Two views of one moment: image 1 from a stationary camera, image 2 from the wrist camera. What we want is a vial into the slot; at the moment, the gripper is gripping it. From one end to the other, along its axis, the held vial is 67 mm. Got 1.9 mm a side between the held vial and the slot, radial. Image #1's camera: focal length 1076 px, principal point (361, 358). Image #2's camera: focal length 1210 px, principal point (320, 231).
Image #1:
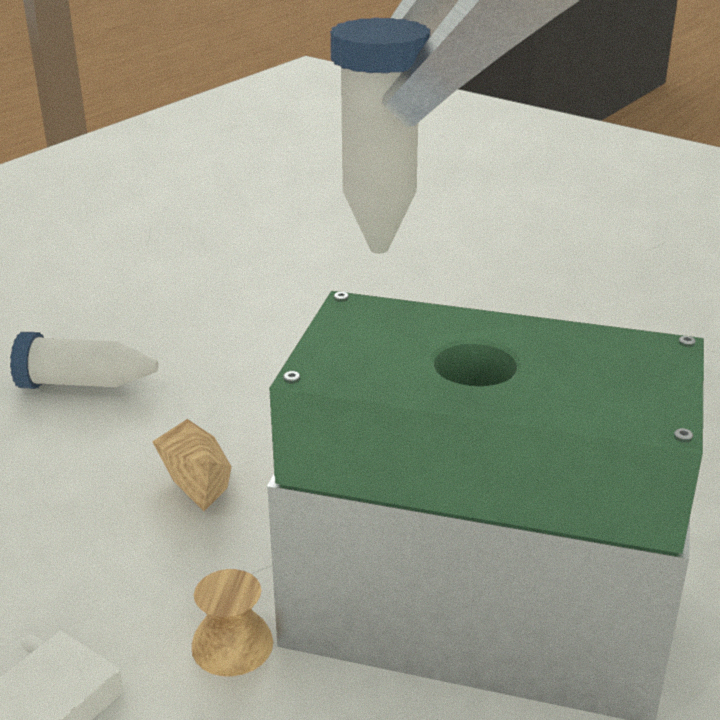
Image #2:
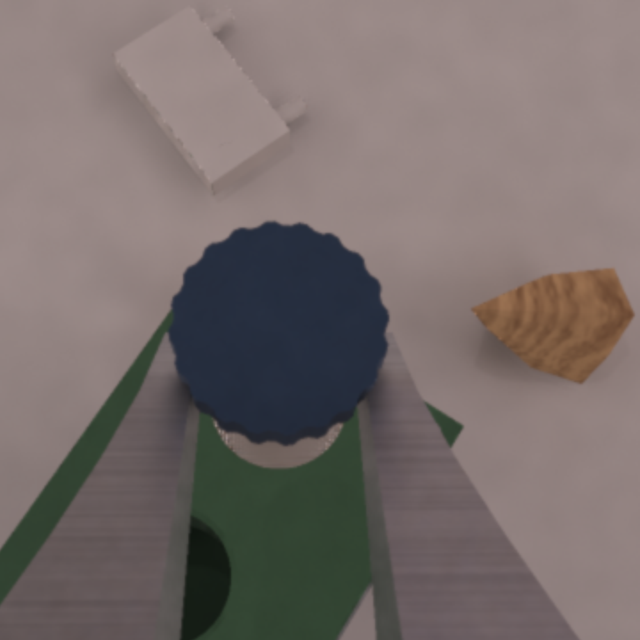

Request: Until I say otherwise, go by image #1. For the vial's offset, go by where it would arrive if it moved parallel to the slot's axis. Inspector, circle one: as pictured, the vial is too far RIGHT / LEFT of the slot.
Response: Left
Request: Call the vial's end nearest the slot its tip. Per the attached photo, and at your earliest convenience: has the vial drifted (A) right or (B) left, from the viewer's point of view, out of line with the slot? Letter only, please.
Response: B
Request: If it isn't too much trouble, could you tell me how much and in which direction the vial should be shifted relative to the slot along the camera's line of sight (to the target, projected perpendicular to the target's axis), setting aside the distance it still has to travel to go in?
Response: 11.7 mm toward the camera
